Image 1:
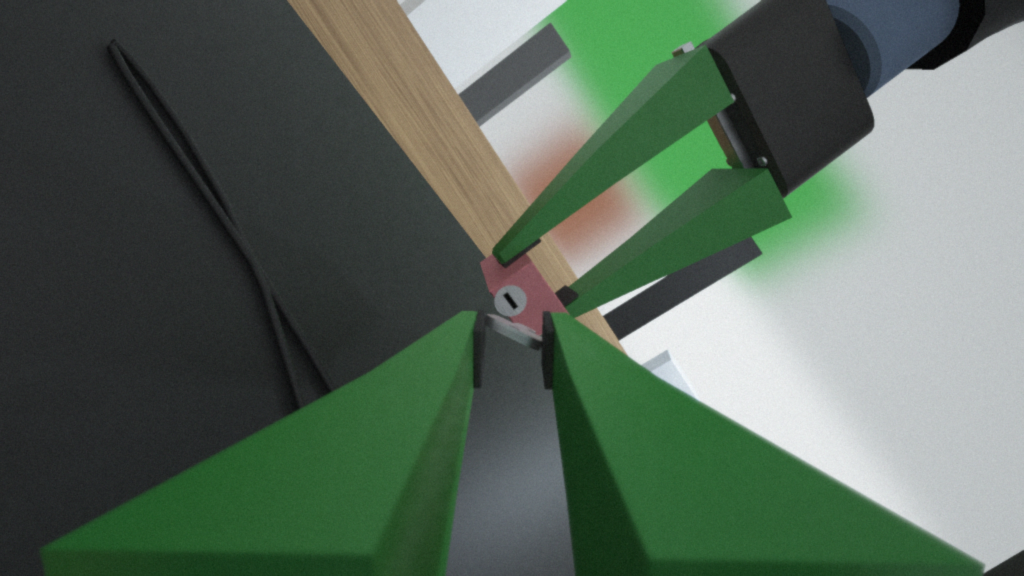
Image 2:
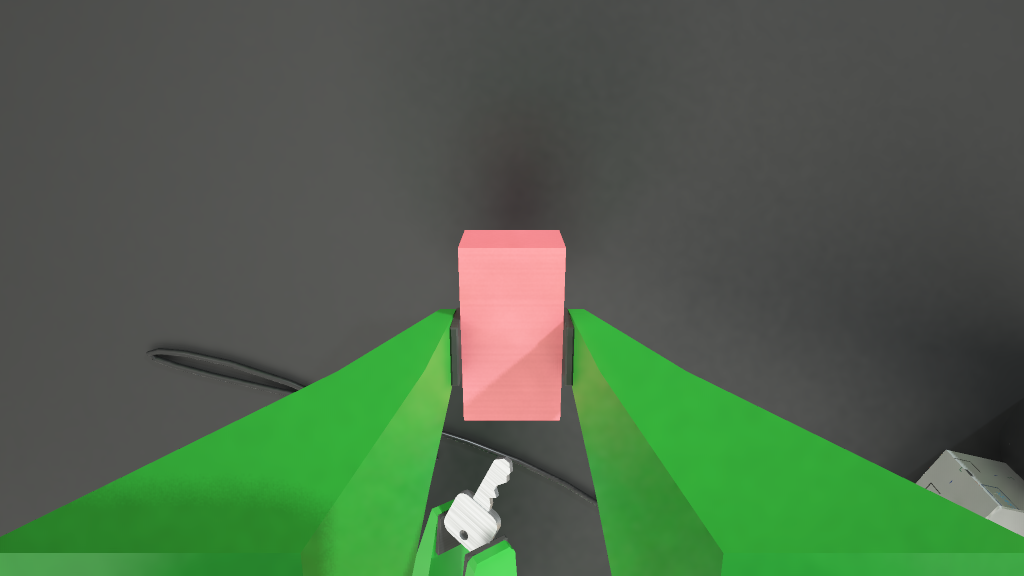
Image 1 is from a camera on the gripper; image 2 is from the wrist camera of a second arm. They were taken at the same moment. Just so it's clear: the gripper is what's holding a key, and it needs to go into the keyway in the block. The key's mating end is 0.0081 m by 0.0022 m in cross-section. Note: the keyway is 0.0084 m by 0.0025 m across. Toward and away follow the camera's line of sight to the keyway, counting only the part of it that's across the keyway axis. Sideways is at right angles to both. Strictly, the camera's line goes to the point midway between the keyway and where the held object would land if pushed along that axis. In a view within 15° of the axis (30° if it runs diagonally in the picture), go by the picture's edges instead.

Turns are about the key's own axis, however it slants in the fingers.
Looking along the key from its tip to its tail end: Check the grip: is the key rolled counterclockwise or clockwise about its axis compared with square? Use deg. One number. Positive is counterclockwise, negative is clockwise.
24.9
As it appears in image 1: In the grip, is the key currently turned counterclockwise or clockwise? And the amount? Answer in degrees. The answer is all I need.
24.9 degrees clockwise
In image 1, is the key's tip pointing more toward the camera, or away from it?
Away
